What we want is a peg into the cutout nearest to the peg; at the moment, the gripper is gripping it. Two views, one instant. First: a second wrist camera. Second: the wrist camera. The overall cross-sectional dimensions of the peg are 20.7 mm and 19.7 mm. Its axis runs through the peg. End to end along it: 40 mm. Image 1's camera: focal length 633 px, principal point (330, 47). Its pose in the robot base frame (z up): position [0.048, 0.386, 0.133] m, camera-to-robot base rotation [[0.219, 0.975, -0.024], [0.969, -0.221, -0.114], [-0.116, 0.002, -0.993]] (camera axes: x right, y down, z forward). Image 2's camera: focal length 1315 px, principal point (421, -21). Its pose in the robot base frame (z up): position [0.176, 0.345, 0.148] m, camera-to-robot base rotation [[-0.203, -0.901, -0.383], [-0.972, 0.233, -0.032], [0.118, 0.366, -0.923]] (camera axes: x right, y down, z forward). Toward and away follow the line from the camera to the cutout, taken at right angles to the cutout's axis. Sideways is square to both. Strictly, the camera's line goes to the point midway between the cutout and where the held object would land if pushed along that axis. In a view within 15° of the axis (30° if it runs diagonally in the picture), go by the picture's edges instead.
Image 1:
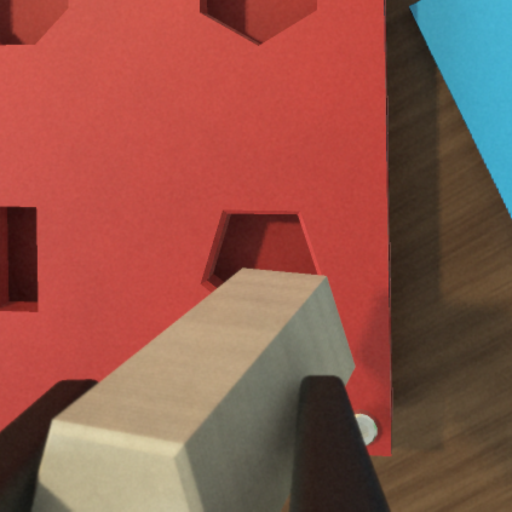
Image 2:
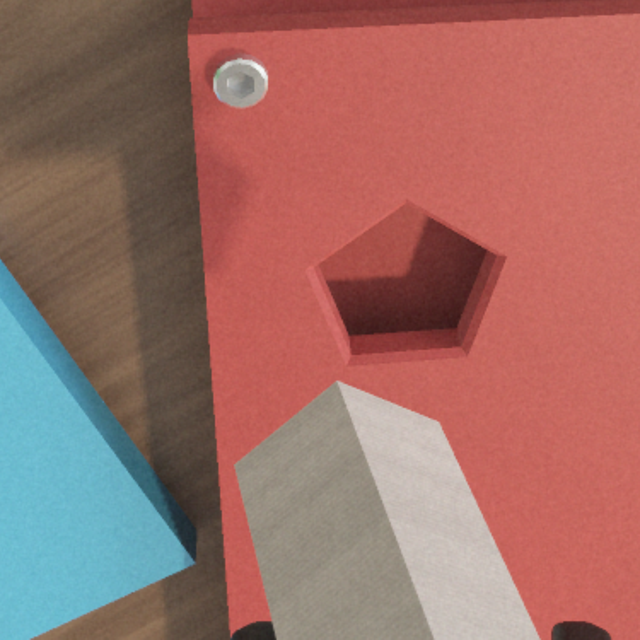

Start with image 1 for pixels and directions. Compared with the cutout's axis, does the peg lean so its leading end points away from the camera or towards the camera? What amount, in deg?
5 deg towards

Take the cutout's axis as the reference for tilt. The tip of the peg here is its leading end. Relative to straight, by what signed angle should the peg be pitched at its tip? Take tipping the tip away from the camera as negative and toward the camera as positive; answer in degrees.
-5°

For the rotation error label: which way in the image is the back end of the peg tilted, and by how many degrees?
Left, 9°

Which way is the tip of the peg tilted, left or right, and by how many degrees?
Right, 9 degrees

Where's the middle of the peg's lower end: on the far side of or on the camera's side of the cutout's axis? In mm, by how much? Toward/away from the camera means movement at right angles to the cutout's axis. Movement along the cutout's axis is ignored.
5.1 mm to the camera's side

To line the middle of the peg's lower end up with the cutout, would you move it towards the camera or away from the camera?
away
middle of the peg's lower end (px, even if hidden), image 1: (286, 331)
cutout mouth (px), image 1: (262, 264)
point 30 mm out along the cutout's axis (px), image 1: (215, 337)
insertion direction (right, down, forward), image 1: [0.12, 0.00, 0.99]
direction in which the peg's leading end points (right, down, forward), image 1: [0.29, 0.00, 0.96]
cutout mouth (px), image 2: (406, 291)
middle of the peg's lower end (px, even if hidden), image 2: (337, 465)
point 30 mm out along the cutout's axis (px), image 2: (439, 467)
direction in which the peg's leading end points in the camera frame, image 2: [-0.29, -0.35, 0.89]
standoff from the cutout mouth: 28.1 mm
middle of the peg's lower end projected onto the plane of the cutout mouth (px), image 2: (323, 299)
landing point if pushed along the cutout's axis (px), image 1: (314, 264)
